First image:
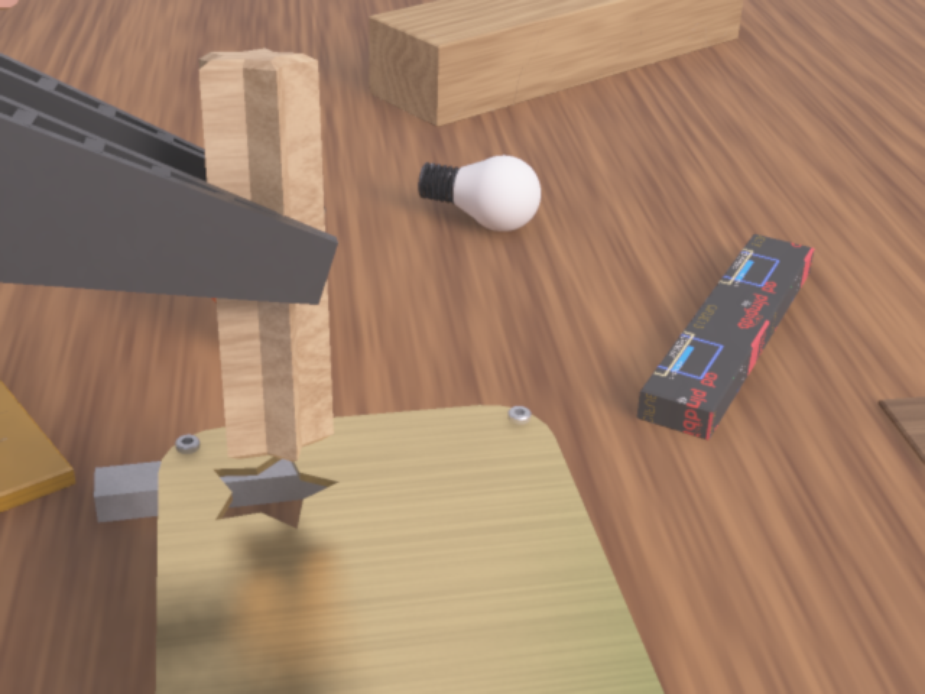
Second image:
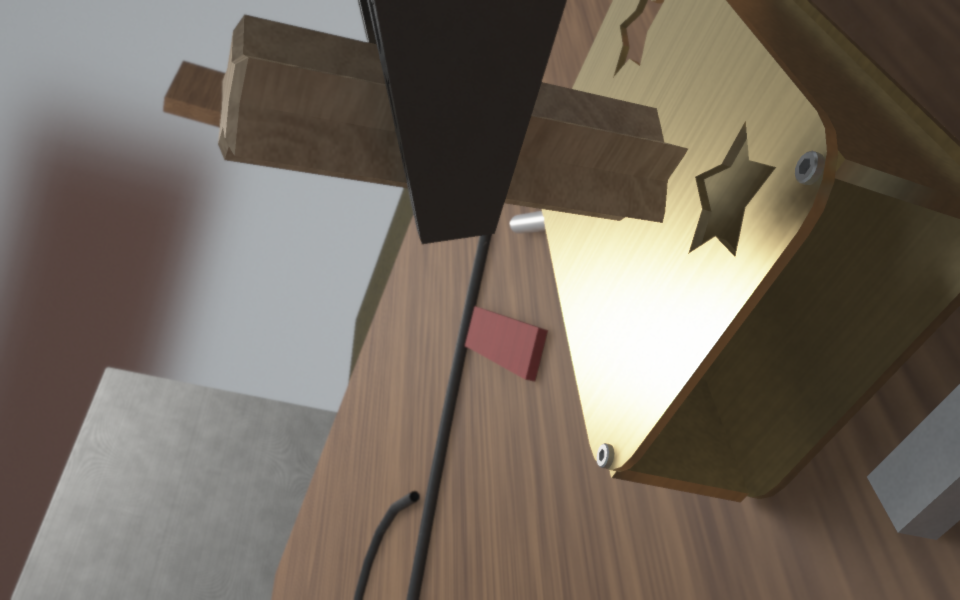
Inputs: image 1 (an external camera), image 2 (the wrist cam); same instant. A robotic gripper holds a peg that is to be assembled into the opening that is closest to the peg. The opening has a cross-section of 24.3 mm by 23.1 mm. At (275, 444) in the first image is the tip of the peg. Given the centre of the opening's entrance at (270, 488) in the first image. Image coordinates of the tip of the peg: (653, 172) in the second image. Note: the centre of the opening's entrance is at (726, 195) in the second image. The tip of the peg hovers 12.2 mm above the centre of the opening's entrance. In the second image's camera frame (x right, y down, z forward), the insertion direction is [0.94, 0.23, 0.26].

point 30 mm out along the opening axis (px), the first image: (261, 351)
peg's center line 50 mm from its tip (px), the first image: (258, 167)
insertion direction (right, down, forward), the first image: [-0.03, 0.84, 0.53]
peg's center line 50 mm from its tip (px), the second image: (360, 117)
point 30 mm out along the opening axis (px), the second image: (560, 144)
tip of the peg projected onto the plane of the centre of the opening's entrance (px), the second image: (716, 192)
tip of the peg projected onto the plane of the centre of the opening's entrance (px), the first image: (278, 498)
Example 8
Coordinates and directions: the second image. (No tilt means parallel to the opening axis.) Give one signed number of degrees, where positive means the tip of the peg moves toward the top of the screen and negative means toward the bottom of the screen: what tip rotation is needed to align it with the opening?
-5
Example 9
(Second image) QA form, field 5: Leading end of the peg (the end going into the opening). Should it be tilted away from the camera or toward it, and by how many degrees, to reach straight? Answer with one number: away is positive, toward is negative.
-11°
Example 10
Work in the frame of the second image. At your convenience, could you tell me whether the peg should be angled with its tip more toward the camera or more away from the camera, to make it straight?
Toward
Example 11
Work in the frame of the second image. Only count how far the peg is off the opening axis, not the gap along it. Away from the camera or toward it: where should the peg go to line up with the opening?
Toward it
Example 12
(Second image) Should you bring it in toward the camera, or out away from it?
In toward the camera
